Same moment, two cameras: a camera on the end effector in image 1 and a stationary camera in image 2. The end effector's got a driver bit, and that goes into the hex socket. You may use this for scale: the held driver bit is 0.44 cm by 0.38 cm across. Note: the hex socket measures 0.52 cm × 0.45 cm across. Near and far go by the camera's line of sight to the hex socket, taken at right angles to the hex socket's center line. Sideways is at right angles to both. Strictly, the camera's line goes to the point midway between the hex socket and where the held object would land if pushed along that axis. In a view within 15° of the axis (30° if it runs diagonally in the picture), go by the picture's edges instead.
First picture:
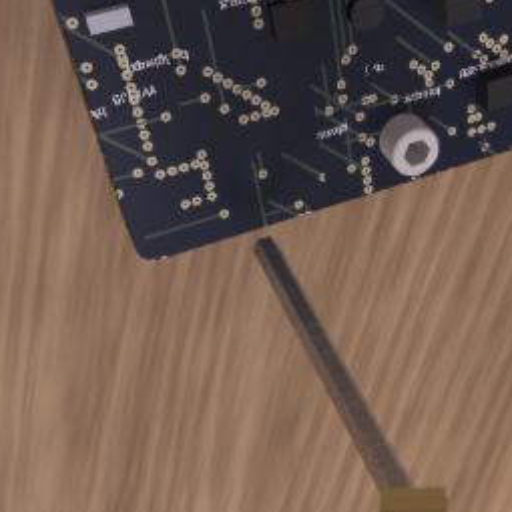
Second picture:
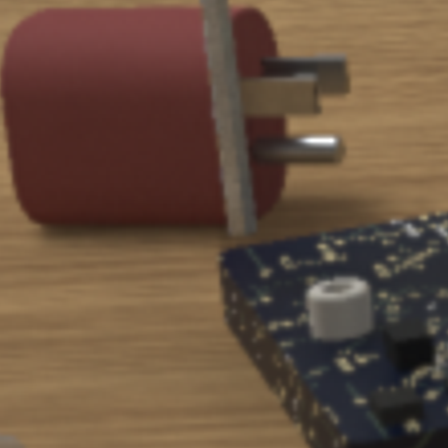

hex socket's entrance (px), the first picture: (417, 153)
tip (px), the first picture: (264, 246)
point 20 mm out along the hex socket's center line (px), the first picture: (469, 210)
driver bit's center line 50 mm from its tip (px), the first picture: (371, 443)
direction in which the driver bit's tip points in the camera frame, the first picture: [-0.39, -0.62, 0.68]
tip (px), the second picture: (243, 233)
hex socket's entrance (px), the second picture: (337, 287)
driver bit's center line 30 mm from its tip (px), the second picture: (218, 36)
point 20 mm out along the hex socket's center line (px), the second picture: (322, 152)
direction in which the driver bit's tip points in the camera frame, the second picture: [0.09, 0.97, 0.22]
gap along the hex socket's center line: 1.6 mm
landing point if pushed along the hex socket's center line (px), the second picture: (244, 243)
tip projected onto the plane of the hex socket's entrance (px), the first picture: (262, 241)

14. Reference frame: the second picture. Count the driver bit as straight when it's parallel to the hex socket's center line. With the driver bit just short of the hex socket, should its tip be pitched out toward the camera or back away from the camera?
Back away from the camera

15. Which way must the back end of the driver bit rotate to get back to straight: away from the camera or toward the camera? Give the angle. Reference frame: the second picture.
Toward the camera, 2°

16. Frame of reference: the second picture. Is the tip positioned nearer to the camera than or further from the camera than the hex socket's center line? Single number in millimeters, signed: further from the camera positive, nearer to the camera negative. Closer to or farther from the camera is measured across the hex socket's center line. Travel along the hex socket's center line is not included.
28.0

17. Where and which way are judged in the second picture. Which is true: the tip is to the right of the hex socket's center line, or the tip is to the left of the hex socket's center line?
left

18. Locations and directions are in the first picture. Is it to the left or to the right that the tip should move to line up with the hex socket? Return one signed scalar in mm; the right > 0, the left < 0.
30.2

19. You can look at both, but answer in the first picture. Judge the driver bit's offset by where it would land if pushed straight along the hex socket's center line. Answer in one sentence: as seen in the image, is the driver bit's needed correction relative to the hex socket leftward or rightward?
Its needed correction is rightward.
